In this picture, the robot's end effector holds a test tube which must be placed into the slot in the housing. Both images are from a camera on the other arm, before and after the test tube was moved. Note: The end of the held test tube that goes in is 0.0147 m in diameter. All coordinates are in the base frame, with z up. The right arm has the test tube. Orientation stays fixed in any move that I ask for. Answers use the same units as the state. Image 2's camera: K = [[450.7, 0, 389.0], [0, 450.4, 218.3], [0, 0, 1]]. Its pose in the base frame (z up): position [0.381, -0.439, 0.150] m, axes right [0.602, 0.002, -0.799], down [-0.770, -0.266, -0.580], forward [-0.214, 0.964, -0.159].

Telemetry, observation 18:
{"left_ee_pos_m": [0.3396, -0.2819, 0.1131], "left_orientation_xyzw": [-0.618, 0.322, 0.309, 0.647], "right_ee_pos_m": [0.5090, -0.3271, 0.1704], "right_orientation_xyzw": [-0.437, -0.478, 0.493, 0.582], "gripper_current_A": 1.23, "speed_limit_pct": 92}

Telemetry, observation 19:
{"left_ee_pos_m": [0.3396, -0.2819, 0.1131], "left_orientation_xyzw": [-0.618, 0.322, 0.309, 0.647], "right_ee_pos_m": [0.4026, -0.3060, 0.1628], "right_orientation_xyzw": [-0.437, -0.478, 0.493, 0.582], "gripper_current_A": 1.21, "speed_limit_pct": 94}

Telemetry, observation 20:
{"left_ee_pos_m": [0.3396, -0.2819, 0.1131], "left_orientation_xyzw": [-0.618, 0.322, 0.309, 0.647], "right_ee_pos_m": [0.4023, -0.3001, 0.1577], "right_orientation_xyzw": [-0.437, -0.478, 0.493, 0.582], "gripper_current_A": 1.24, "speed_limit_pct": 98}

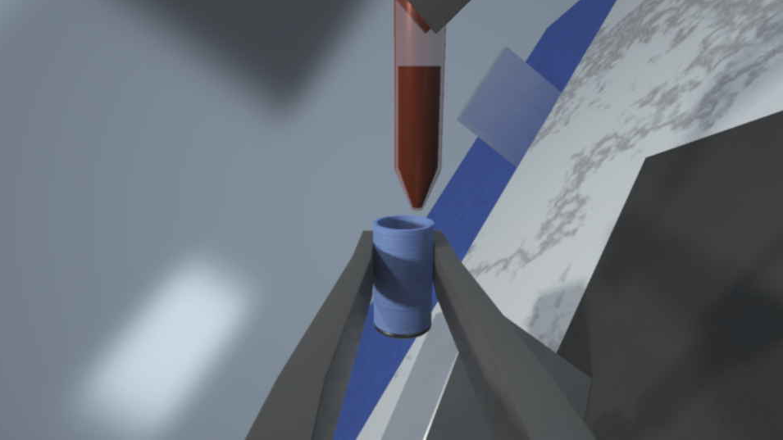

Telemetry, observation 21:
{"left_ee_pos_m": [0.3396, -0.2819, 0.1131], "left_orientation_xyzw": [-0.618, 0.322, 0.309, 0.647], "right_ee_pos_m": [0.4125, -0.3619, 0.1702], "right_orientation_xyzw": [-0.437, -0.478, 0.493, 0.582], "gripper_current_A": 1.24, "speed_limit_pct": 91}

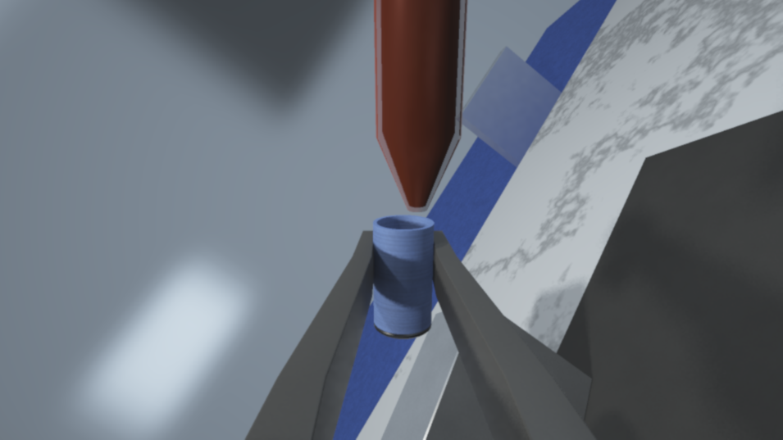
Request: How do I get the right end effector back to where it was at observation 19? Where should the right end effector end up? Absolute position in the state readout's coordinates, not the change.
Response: [0.4026, -0.3060, 0.1628]
